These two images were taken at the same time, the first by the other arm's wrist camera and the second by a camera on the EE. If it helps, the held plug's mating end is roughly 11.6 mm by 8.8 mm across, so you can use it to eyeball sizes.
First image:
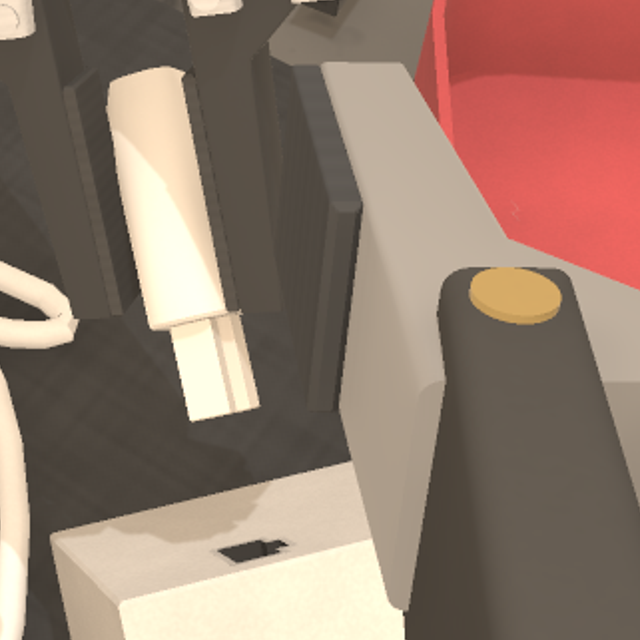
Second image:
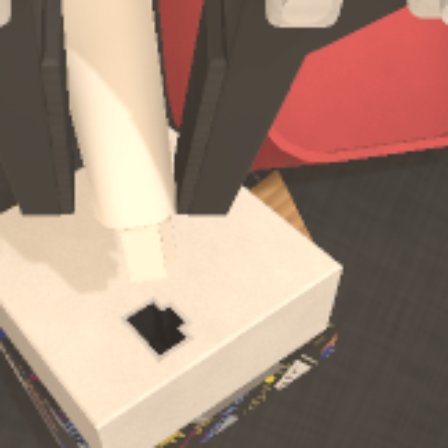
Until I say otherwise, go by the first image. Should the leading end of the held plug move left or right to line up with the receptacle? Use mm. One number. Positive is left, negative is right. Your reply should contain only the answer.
0.4
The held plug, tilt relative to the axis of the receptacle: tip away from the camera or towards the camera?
towards
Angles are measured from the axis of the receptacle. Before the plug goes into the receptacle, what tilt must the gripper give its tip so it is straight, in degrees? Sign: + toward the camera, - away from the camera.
-7°
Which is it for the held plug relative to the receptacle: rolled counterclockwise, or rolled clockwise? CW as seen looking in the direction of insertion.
clockwise
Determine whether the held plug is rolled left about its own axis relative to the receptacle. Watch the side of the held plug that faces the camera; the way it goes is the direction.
yes
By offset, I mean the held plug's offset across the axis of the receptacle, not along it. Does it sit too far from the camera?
Yes.
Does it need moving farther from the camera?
No.
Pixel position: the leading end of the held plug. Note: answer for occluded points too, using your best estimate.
x=222, y=415
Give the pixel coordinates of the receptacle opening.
x=248, y=551
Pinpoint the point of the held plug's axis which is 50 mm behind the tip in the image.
x=153, y=106
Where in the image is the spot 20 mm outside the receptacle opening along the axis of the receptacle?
x=222, y=425
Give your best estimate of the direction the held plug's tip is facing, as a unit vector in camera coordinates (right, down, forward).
[0.21, 0.97, -0.12]
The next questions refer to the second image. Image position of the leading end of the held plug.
x=147, y=259
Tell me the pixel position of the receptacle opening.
x=155, y=328
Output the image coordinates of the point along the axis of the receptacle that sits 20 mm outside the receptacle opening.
x=149, y=269
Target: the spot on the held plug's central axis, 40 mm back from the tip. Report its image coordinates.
x=110, y=60
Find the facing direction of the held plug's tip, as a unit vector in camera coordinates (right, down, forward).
[0.18, 0.62, 0.76]
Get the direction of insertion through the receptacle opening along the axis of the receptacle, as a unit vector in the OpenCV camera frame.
[0.13, 0.53, 0.84]
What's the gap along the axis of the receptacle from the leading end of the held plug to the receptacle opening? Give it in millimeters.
21.3 mm
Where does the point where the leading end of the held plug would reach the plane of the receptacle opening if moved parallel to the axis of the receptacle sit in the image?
x=154, y=323
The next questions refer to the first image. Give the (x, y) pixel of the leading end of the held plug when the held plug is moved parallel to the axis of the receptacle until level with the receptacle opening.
x=250, y=549
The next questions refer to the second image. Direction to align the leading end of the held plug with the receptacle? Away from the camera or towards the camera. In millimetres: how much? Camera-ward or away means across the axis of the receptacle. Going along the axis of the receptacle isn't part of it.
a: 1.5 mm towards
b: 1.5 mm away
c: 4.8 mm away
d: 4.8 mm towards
a
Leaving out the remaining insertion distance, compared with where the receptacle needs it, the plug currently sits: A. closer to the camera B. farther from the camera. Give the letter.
B
